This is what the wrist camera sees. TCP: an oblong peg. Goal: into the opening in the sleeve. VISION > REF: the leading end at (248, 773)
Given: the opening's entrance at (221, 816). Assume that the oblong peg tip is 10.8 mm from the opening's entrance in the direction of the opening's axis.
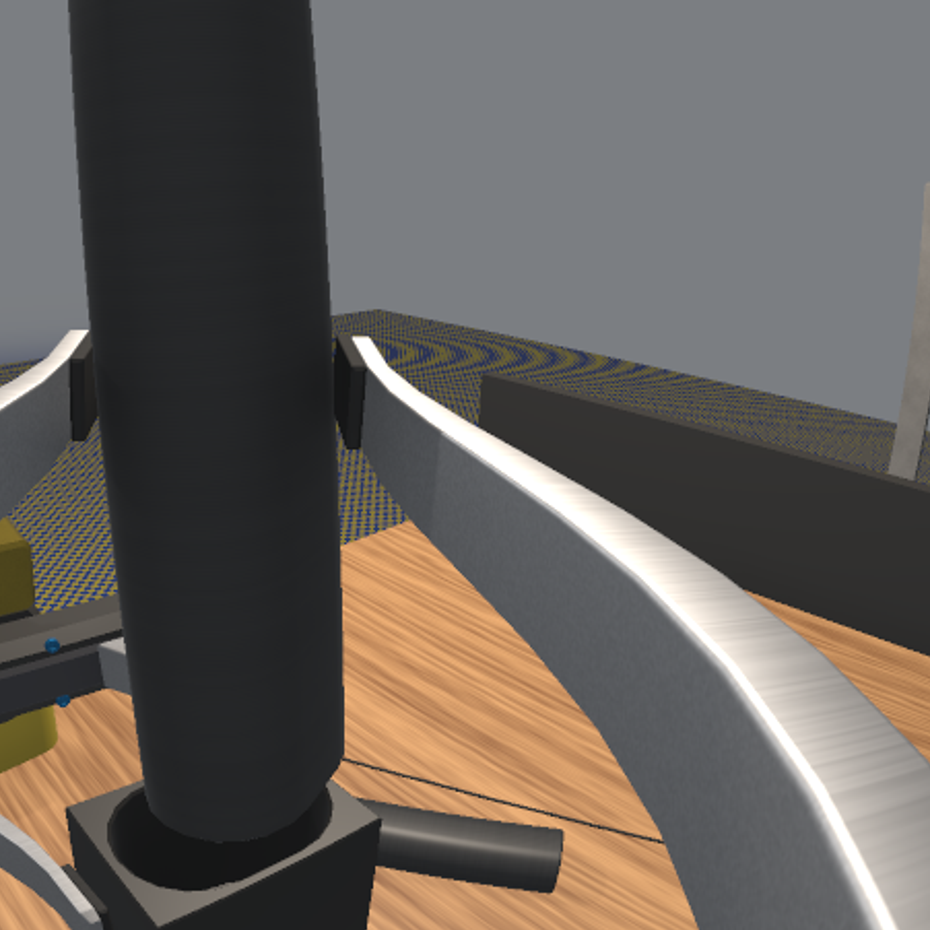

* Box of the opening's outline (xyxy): [110, 755, 328, 887]
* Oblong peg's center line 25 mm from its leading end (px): (239, 652)
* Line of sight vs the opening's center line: 46 degrees
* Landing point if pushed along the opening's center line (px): (248, 816)
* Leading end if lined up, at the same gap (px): (220, 773)
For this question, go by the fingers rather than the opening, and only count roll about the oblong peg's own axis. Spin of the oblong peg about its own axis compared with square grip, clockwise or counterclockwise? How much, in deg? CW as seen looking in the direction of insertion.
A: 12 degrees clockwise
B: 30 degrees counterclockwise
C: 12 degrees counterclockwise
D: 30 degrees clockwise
D
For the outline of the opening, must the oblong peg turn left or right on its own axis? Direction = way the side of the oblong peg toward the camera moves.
Left
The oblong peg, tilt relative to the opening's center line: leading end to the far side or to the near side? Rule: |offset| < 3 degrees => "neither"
Near side
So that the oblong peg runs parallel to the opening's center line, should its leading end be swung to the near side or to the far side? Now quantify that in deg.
Far side, 4 degrees
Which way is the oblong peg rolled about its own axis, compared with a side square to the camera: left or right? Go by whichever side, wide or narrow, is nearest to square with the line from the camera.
Left
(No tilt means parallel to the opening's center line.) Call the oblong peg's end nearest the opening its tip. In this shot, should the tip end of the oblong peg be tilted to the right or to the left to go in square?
It should be tilted to the left.
